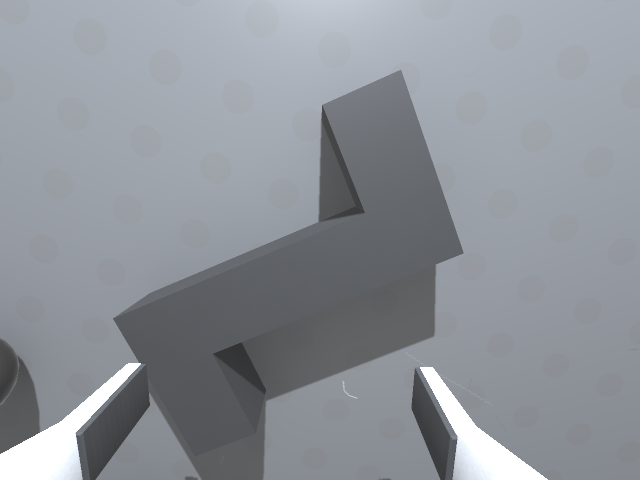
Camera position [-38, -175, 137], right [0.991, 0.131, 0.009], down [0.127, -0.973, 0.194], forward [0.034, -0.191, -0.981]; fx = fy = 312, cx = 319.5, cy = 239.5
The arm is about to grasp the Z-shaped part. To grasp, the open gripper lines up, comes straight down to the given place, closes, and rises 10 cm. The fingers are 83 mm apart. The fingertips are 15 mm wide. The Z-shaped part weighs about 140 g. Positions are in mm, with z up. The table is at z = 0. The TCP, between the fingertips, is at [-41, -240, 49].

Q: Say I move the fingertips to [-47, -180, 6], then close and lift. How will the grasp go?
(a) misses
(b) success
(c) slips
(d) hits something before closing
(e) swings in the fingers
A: d

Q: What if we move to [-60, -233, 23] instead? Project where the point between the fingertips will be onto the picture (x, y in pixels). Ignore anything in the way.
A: [243, 320]

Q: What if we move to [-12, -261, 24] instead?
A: [353, 397]
